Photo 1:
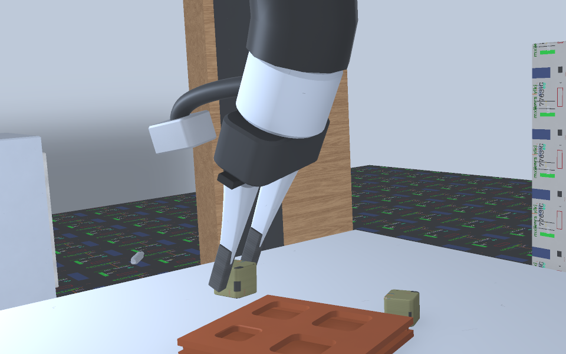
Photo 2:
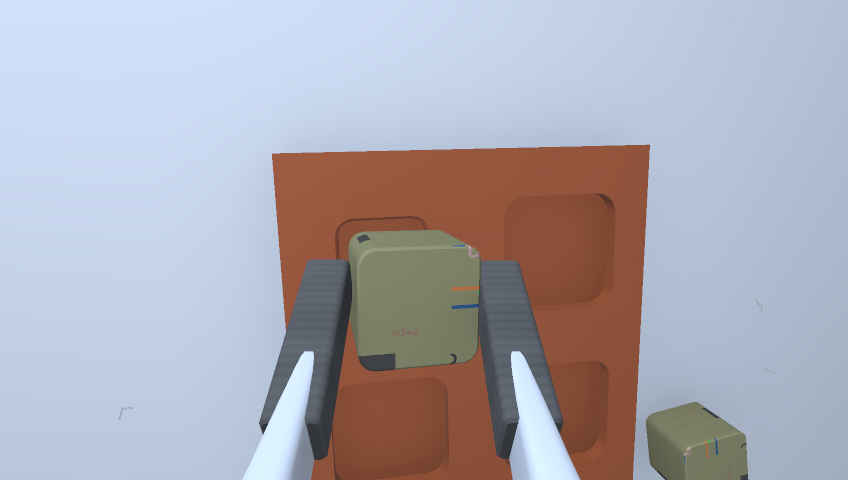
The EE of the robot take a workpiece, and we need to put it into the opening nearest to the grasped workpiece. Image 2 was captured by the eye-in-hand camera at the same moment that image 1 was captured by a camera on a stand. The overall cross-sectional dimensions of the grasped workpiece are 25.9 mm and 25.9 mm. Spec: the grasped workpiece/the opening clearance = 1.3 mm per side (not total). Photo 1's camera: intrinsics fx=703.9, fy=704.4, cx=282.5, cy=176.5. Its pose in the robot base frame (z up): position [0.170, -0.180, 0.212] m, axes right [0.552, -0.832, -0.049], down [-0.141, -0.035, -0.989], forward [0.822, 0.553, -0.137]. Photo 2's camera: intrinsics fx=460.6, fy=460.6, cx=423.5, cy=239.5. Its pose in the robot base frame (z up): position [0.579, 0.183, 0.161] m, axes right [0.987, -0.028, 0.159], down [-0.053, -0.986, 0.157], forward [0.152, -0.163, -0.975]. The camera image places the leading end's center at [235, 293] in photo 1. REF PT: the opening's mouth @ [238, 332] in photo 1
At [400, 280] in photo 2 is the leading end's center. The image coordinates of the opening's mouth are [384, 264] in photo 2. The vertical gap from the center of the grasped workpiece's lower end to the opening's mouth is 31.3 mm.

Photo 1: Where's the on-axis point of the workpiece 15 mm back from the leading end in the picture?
[235, 274]
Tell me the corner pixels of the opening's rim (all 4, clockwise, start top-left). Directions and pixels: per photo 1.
[213, 335], [235, 324], [263, 329], [242, 341]
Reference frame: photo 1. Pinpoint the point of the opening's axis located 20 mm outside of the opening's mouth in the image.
[237, 308]
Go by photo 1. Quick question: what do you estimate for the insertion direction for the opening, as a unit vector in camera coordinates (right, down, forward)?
[0.05, 0.99, 0.14]
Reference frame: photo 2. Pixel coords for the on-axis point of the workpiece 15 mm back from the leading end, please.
[412, 297]
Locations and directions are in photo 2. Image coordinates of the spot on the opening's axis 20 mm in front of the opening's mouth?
[389, 279]
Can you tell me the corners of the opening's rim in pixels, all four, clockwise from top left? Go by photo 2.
[336, 222], [426, 218], [429, 303], [341, 310]
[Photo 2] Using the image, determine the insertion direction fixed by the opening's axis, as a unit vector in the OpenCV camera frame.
[-0.16, -0.16, 0.97]
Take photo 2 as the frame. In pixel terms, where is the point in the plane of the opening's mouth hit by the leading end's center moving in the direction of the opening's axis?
[389, 257]
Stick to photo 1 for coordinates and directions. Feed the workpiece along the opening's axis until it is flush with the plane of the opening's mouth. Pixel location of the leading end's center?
[237, 331]
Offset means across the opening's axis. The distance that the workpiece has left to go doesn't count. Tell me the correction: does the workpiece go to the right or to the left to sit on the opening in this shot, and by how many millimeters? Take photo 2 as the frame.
To the left, 1.8 millimeters
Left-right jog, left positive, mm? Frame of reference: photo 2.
1.8 mm
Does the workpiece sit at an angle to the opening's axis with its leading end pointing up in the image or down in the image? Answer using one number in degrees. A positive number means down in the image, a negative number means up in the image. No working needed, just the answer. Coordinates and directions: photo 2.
0
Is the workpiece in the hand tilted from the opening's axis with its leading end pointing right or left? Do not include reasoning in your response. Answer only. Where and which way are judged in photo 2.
left
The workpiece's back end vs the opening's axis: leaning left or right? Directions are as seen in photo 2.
right
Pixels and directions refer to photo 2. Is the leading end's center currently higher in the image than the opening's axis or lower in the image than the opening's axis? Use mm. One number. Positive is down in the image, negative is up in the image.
-2.2
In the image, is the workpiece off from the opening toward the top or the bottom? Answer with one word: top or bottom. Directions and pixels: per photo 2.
top
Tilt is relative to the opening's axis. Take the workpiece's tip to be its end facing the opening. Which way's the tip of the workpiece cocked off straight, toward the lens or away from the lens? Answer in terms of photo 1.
Toward
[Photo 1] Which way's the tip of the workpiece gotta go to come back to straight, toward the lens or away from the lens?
Away
